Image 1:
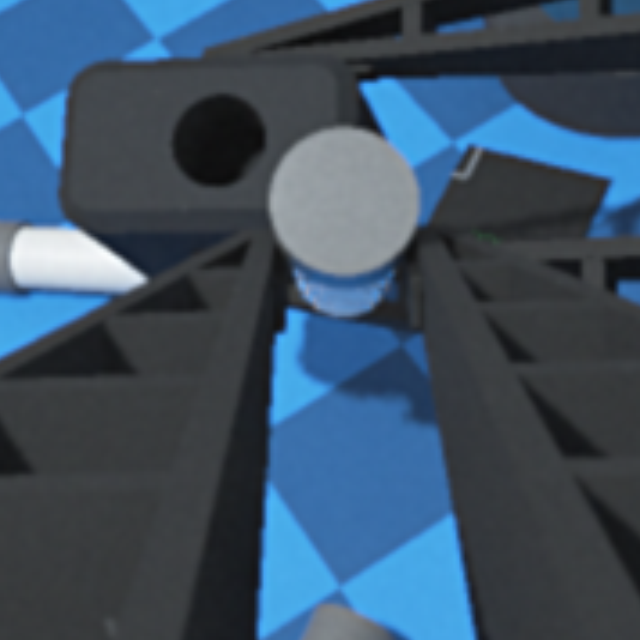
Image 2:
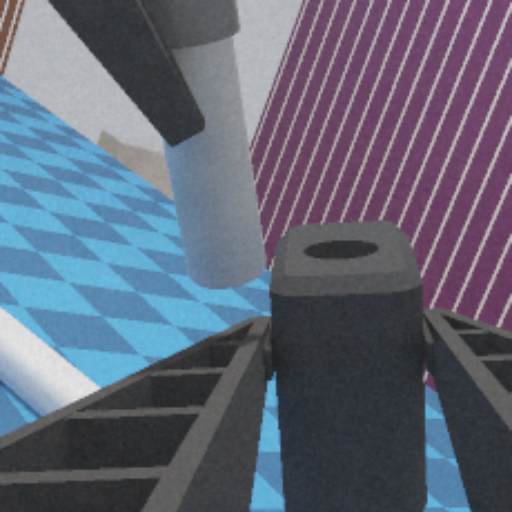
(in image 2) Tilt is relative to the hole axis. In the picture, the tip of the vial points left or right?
right
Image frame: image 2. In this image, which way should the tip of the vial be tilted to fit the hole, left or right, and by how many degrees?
Left, 4 degrees
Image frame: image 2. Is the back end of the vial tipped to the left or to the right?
left
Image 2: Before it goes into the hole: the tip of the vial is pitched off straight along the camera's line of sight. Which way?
Away from the lens
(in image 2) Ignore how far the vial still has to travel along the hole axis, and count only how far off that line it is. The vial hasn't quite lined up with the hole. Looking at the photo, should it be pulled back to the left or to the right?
It should be pulled back to the right.
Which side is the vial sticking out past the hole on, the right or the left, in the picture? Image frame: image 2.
left
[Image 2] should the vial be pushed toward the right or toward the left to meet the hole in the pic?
toward the right
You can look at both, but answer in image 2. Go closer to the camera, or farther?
Farther.
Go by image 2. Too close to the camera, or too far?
Too close.
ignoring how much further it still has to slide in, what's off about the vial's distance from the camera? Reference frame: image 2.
it's too close
